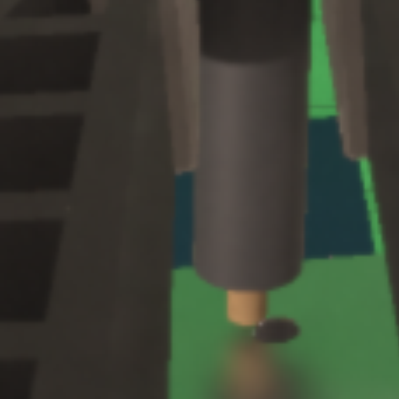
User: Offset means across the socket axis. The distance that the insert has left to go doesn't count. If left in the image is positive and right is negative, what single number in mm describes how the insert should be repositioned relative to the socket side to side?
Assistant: -3 mm

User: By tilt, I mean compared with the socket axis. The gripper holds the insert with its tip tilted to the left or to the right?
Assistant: The tip is tilted to the left.

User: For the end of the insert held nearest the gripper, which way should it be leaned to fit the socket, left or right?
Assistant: left

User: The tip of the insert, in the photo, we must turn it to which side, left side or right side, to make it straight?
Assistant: right
